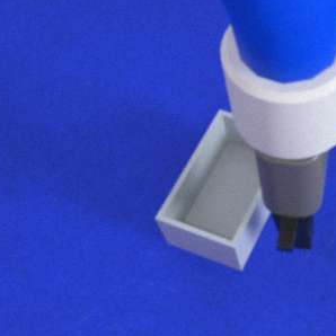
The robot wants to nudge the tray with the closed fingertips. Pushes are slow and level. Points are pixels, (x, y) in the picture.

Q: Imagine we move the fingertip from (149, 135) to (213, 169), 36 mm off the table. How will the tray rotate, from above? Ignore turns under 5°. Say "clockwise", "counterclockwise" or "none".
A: none

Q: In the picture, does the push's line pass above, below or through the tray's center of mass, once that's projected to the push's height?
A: Through it

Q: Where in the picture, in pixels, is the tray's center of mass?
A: (231, 191)

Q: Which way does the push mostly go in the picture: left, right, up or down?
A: right
